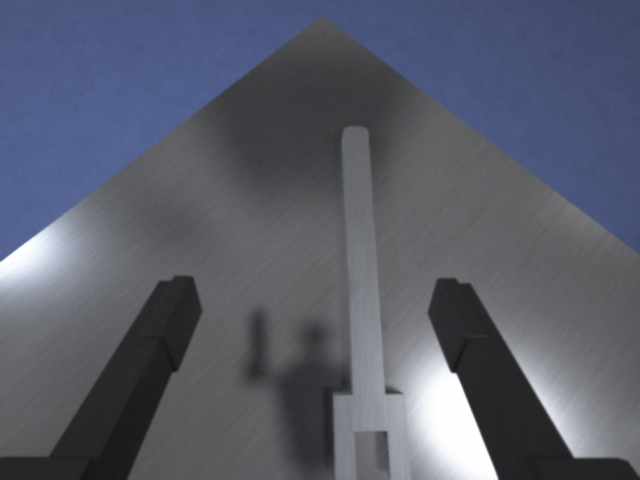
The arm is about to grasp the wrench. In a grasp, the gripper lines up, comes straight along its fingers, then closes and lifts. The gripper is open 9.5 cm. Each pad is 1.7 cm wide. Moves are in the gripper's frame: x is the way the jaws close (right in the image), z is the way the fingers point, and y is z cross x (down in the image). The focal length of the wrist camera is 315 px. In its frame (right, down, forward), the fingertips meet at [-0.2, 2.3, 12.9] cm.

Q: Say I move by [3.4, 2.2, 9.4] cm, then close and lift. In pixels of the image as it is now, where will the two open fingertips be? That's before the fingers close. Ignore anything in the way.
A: [296, 223] and [432, 224]

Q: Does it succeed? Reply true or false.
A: true
